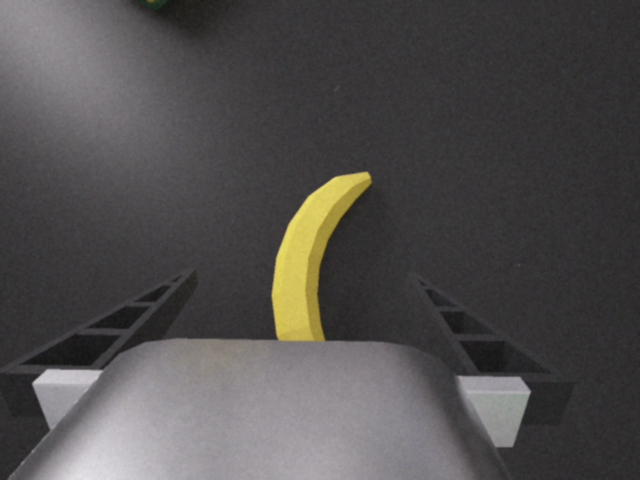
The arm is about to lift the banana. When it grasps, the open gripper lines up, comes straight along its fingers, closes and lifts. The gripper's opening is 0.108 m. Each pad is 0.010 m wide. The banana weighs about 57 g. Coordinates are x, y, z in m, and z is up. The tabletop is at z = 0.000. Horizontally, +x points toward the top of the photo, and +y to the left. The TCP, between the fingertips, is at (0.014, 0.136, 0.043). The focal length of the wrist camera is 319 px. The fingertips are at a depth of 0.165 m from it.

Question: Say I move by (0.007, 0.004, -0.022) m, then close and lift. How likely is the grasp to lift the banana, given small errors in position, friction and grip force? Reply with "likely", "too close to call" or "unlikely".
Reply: too close to call

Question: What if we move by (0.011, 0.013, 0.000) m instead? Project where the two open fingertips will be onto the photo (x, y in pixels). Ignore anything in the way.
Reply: (175, 256) and (378, 259)

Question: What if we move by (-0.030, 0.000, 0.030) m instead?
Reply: (160, 335) and (430, 339)
